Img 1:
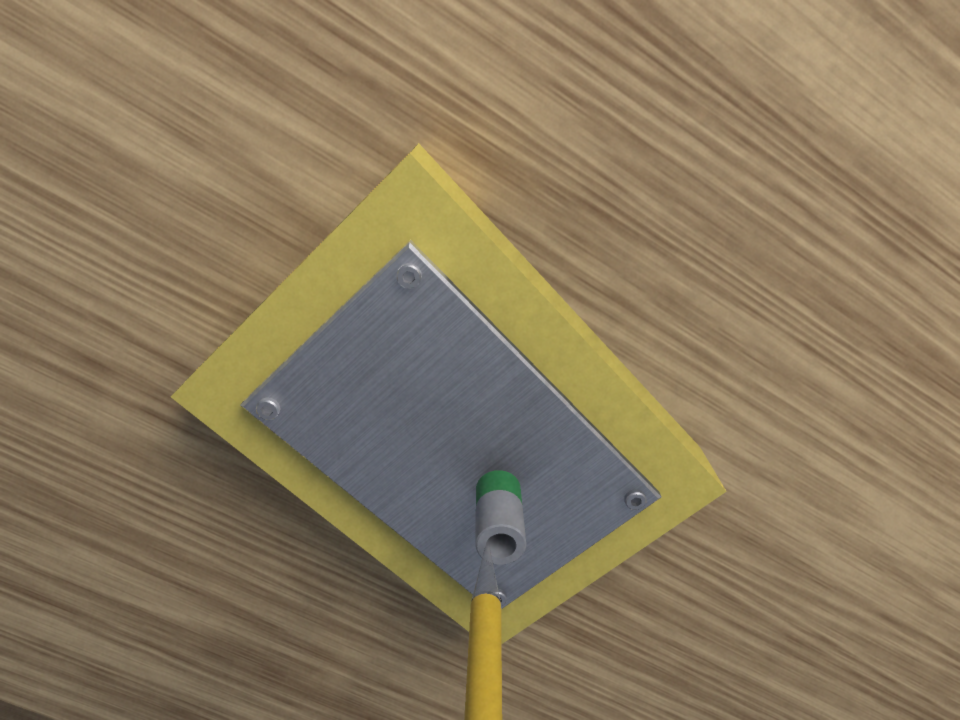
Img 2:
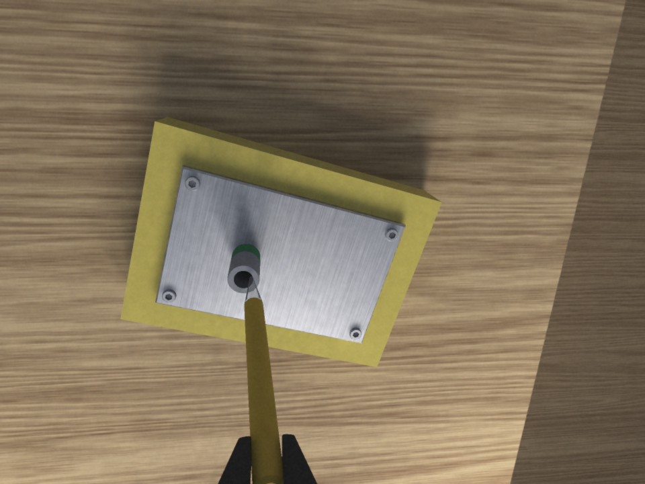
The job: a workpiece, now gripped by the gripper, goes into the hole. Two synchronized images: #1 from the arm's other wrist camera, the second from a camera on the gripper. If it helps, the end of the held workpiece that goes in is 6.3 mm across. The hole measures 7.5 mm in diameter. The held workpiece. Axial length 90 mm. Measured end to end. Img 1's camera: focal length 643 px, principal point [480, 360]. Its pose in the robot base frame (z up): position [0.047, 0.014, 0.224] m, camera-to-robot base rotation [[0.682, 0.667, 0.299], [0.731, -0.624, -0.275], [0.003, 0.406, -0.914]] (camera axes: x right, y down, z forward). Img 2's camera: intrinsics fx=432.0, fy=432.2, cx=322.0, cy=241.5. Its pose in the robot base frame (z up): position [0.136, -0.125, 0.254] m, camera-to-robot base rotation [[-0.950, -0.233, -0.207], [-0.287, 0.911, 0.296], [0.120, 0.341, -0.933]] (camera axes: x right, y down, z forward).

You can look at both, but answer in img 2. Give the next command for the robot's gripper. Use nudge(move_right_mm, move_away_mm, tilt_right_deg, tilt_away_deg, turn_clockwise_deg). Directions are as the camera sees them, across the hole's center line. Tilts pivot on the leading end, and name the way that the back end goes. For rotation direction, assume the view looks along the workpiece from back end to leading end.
nudge(-2.9, 1.8, -4, -3, 0)
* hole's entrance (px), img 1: [501, 545]
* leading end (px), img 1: [487, 548]
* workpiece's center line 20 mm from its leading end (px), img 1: [485, 604]
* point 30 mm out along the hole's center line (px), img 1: [506, 645]
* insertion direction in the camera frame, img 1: [0.00, -0.41, 0.91]
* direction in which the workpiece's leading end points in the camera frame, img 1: [0.02, -0.32, 0.95]
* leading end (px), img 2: [251, 277]
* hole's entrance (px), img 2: [243, 279]
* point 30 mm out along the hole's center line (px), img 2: [238, 318]
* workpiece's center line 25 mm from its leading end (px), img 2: [254, 312]
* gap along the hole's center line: 1.5 mm
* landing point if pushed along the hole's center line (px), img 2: [251, 276]
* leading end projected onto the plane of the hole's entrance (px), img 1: [487, 544]
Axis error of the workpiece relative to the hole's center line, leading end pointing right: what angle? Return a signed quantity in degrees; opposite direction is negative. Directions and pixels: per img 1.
1
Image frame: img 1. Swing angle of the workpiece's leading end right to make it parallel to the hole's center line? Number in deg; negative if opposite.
-1
